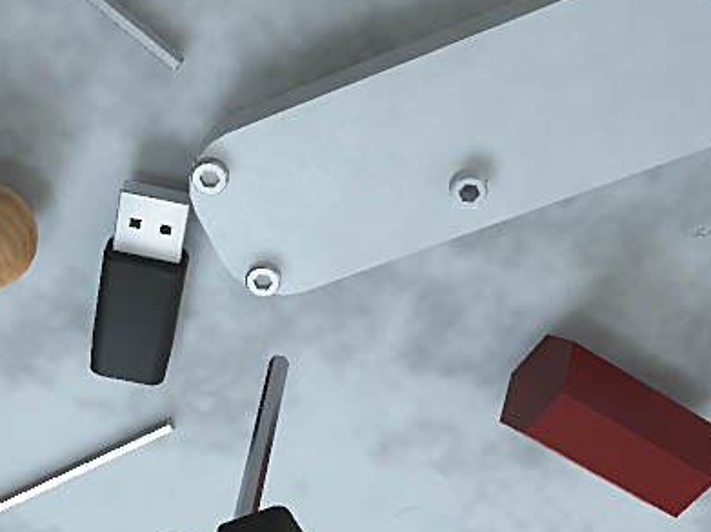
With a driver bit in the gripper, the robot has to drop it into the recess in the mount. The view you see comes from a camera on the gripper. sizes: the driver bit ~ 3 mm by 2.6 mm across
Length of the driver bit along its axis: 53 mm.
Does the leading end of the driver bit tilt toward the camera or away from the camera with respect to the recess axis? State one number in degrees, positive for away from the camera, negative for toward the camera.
-3
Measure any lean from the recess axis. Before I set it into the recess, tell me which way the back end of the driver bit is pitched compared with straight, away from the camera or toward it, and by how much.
Away from the camera by 3°
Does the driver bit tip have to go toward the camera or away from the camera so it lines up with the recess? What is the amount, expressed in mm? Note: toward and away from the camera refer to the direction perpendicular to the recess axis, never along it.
toward, 13.2 mm
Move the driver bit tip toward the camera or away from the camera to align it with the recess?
toward
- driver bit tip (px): (279, 361)
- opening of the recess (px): (469, 193)
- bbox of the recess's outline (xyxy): [458, 184, 479, 202]
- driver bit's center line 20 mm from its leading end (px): (260, 448)
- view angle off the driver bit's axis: 38°
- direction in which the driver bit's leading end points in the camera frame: [0.10, -0.61, 0.79]
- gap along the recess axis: 28.0 mm
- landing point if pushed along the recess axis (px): (287, 271)
